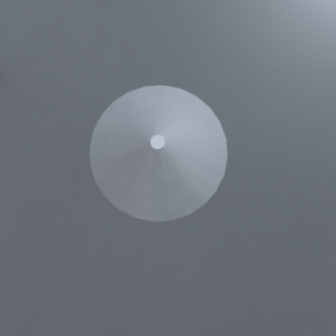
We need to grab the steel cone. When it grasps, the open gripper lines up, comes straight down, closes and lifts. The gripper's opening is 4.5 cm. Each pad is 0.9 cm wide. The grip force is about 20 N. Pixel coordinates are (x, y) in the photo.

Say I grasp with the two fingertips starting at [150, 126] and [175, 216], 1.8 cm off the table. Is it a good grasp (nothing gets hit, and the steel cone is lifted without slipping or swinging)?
No.
